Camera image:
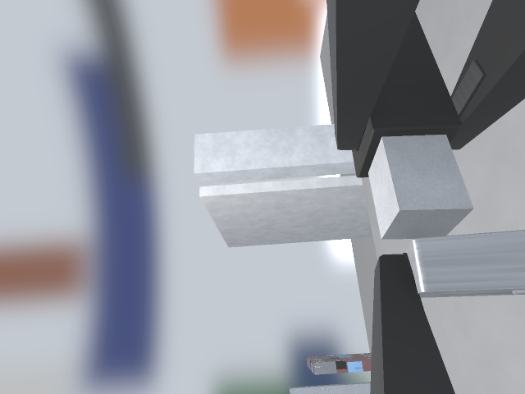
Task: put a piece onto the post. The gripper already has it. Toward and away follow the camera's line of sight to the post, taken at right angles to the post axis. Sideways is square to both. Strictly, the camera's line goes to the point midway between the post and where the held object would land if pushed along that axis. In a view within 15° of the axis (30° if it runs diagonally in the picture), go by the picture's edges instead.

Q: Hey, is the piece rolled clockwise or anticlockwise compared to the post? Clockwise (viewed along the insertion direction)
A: Anticlockwise
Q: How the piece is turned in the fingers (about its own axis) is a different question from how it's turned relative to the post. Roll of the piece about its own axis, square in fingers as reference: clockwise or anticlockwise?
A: Anticlockwise
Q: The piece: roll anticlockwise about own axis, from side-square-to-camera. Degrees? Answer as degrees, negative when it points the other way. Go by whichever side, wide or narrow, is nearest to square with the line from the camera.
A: -16
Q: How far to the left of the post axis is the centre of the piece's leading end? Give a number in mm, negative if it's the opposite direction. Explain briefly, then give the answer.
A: Leading end at (472,245), post at (423,225)
Gap along the axis ≈ 7.7 mm
Pushed straight on, it lands at (463,221)
Its miss has a component of 39.7 px to the right
Scale that way ≈ 3.82 px/mm
Offset = 39.7 / 3.82 = 10.4 mm
Answer: -10.4
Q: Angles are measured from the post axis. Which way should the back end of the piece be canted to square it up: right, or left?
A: It should be canted right.
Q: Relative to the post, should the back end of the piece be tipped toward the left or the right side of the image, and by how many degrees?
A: Toward the right side, 5 degrees
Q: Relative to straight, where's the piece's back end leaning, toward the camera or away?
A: It's leaning away from the camera.
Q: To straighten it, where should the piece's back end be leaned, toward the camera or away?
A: It should be leaned toward the camera.
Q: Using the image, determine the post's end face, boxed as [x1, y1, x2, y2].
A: [381, 208, 473, 239]
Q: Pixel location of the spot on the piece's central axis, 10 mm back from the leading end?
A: (480,282)
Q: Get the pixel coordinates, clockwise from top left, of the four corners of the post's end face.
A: (399,210), (473,208), (443,238), (381,239)
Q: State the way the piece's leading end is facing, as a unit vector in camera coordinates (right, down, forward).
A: [-0.02, -0.94, 0.34]
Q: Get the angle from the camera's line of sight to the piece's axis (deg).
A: 81°
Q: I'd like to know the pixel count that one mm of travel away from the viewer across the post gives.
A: 1.4
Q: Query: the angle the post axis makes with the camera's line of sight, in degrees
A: 67°
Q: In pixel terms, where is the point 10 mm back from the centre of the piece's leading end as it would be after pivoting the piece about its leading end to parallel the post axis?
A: (484,281)
